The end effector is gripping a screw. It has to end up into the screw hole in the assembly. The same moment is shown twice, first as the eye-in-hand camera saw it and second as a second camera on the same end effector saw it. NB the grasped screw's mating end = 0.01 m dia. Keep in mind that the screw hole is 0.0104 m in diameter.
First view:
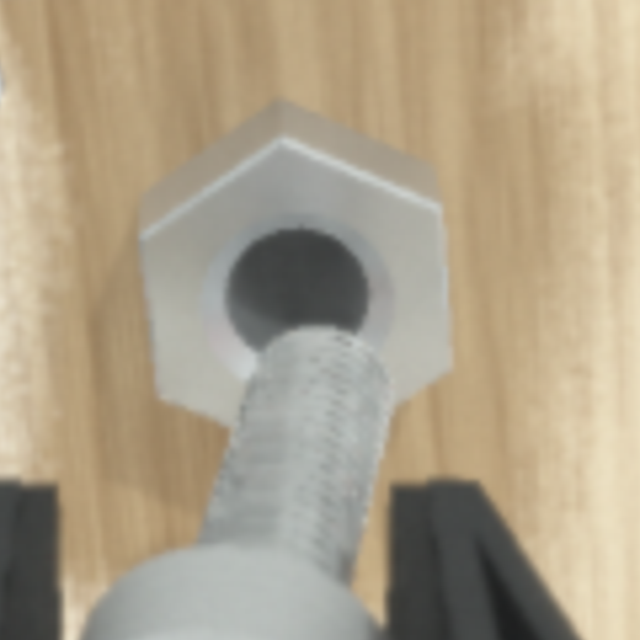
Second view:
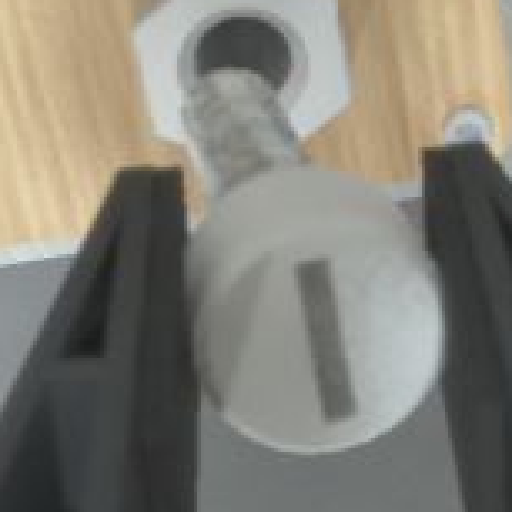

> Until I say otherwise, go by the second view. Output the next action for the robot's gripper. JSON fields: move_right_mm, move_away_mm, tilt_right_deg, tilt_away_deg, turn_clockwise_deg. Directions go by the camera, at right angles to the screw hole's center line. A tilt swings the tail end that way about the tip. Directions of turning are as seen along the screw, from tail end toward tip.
{"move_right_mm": 1.5, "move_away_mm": 1.1, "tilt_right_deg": -9, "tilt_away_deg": 6, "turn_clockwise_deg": 0}
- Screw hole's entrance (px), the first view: (297, 305)
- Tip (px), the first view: (322, 389)
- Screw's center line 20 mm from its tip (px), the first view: (278, 544)
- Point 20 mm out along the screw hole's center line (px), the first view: (304, 418)
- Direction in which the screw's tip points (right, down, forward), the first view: [0.16, -0.55, 0.82]
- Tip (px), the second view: (228, 114)
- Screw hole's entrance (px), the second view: (243, 68)
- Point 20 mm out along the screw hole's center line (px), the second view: (244, 163)
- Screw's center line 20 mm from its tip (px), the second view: (264, 198)
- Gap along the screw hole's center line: 12 mm
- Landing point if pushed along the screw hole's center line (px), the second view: (228, 59)
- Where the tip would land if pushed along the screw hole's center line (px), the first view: (317, 321)
